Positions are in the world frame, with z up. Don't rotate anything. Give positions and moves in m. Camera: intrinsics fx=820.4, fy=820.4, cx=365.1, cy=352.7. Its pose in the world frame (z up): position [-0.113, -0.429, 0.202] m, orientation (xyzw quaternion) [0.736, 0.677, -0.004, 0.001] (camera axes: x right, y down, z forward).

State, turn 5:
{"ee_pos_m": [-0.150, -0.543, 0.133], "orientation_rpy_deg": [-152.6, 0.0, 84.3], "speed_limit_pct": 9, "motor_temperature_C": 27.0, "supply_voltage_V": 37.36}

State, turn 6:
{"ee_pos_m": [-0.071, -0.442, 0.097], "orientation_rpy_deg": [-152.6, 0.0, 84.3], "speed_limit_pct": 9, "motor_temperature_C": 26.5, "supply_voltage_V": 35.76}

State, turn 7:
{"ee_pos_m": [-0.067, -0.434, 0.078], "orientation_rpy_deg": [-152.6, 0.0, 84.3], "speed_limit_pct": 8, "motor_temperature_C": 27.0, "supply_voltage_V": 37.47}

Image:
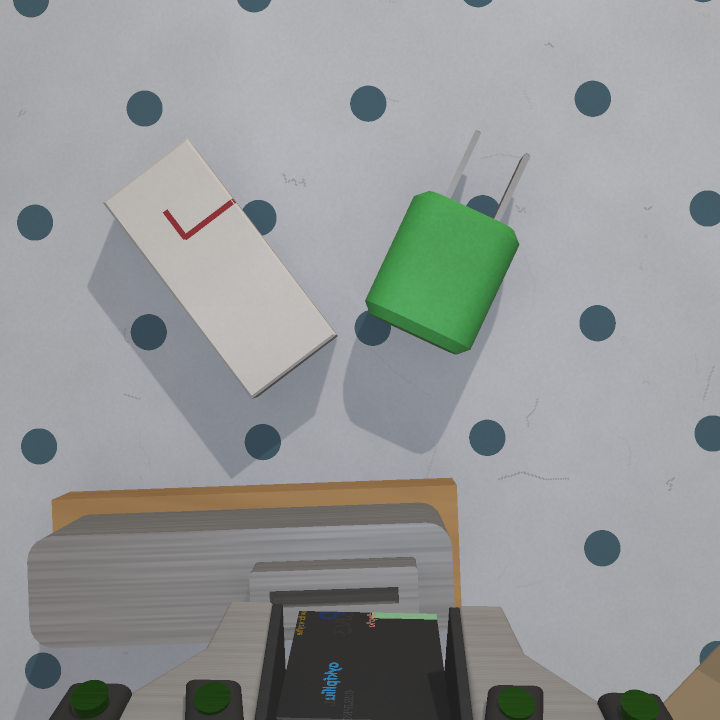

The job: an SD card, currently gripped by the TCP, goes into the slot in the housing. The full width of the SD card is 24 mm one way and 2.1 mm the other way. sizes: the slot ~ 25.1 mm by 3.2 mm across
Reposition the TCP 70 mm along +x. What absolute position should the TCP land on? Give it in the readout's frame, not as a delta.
[0.003, -0.434, 0.078]
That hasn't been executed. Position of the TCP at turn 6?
[-0.071, -0.442, 0.097]
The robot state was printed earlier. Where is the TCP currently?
[-0.067, -0.434, 0.078]
